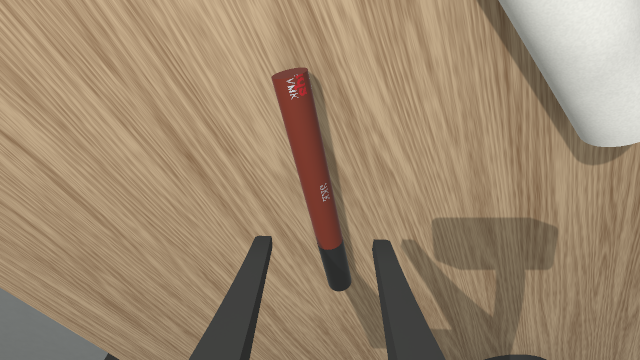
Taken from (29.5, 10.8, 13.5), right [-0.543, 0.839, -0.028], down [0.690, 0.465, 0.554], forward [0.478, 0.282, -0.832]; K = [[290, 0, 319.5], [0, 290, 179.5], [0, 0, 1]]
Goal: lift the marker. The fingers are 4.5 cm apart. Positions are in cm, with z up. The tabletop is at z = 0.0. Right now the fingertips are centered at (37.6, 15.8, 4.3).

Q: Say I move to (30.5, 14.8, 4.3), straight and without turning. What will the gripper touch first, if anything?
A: Nothing

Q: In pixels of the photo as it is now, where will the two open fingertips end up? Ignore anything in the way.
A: (344, 98) and (485, 101)

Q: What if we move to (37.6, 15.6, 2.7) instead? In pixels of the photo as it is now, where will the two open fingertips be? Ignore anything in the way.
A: (272, 214) and (364, 217)

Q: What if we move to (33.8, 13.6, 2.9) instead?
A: (271, 138) and (383, 141)

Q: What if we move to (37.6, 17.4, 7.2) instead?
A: (296, 313) and (415, 317)

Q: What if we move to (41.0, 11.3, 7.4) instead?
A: (108, 304) and (228, 309)
